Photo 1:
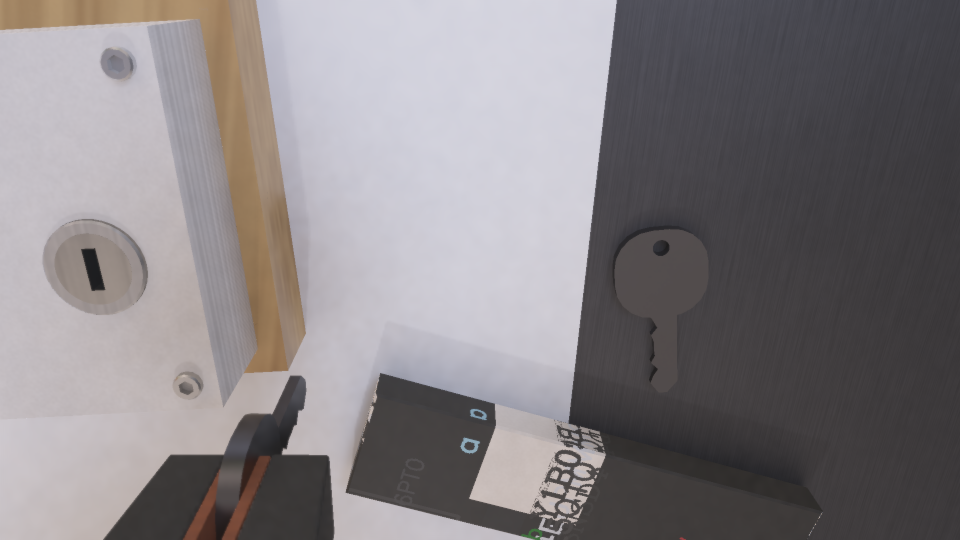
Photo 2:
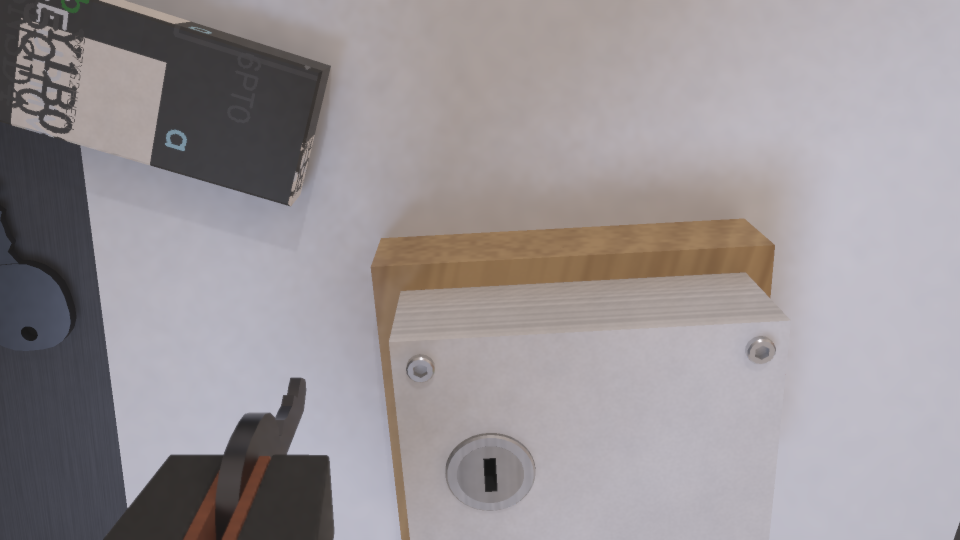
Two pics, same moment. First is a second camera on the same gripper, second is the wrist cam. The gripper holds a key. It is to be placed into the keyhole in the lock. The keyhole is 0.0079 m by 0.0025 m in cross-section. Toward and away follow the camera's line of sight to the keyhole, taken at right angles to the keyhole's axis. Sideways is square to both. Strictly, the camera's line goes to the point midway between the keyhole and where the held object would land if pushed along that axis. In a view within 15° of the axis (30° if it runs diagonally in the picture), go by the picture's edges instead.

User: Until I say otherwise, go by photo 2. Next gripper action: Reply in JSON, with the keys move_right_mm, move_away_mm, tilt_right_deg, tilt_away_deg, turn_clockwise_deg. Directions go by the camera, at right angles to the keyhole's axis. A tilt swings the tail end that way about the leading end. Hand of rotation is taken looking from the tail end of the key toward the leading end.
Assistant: {"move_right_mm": 38.4, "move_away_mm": 15.5, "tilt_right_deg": 0, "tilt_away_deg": 0, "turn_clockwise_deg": -4}
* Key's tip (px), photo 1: (300, 385)
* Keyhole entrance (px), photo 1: (93, 269)
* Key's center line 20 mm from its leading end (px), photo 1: (274, 447)
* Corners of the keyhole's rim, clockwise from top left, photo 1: (81, 248), (95, 248), (105, 290), (91, 290)
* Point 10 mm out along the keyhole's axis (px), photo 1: (64, 291)
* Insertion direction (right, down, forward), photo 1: [-0.02, -0.35, 0.94]
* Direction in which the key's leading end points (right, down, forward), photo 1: [-0.02, -0.35, 0.94]
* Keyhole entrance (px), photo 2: (490, 475)
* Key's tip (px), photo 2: (300, 384)
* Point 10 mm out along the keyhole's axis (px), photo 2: (491, 507)
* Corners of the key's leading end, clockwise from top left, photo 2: (294, 379), (305, 379), (306, 389), (295, 389)
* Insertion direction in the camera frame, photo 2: [-0.02, -0.35, 0.94]
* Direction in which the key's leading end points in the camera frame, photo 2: [-0.02, -0.35, 0.94]
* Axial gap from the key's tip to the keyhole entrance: 3 mm
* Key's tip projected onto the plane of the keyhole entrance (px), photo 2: (303, 377)
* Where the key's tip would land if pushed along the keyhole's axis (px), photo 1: (303, 378)
